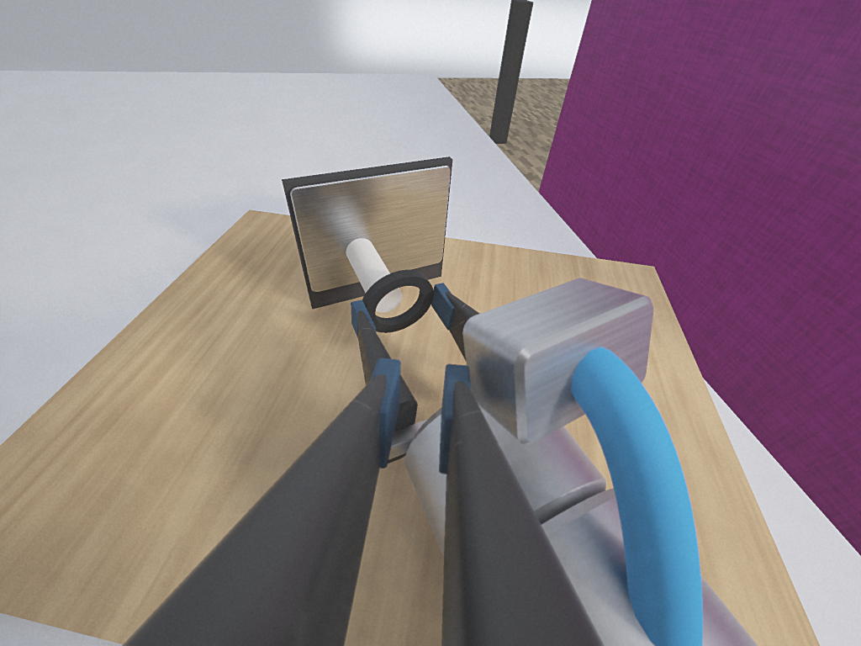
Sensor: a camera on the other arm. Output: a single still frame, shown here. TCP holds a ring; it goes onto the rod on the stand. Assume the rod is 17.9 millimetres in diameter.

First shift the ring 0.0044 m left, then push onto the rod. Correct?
No. Tilt the ring's back end 4.0 degrees towards the camera, pivoting on its leading end. Then make that move, and slide it straight on.
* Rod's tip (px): (387, 300)
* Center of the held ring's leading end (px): (395, 298)
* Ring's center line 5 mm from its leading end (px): (399, 305)
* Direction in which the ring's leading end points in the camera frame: [-0.45, -0.68, 0.58]
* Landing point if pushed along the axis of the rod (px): (393, 294)
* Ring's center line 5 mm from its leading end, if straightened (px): (399, 304)
